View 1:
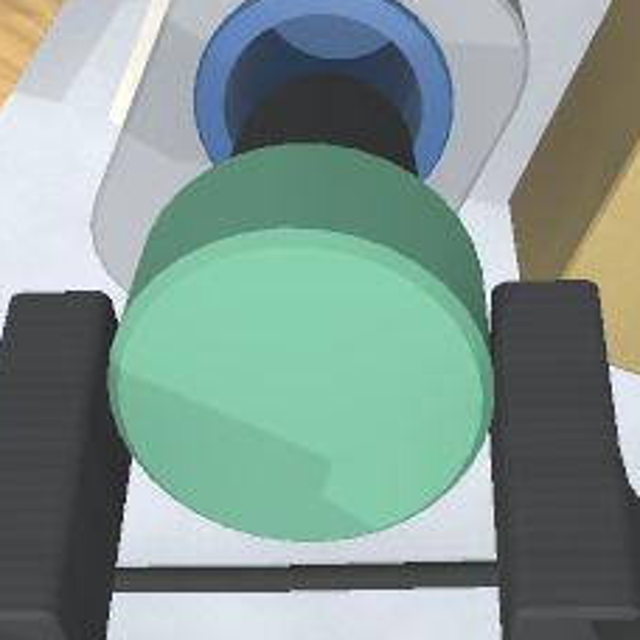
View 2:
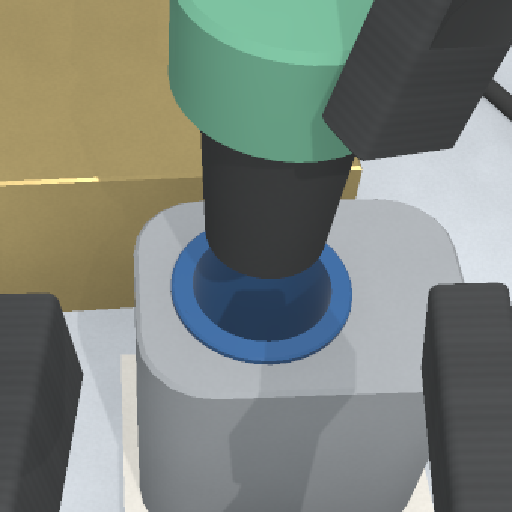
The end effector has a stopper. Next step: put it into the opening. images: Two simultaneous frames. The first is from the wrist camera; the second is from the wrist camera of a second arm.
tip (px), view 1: (325, 155)
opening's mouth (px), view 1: (322, 110)
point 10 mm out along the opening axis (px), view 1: (318, 148)
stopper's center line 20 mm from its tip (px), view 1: (315, 248)
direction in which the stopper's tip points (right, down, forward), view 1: [0.05, -0.56, 0.82]
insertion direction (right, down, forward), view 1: [0.05, -0.56, 0.82]
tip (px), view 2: (265, 231)
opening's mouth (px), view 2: (262, 284)
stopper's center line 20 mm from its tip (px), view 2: (279, 133)
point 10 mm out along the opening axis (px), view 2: (268, 243)
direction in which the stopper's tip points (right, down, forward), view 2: [-0.09, 0.57, 0.81]
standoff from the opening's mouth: 12.1 mm
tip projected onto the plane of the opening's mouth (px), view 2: (258, 281)
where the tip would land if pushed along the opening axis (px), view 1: (330, 109)
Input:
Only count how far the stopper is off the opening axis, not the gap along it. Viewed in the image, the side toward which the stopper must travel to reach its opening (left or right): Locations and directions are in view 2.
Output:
Right
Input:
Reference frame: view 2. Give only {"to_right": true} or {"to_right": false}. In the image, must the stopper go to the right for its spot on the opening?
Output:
{"to_right": true}
